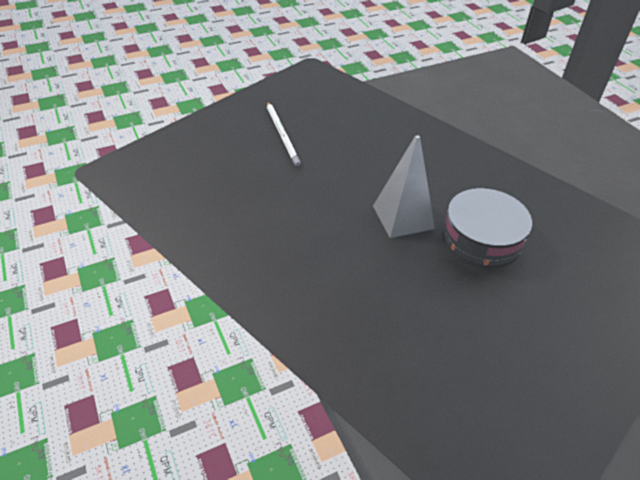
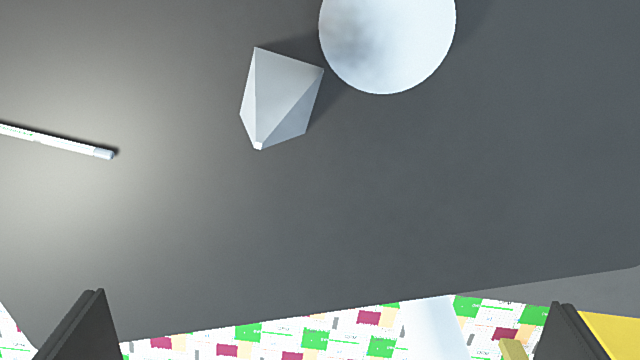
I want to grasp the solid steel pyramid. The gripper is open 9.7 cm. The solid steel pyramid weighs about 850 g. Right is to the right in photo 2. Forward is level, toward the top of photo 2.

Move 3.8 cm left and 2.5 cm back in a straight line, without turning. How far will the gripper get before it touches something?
All the way
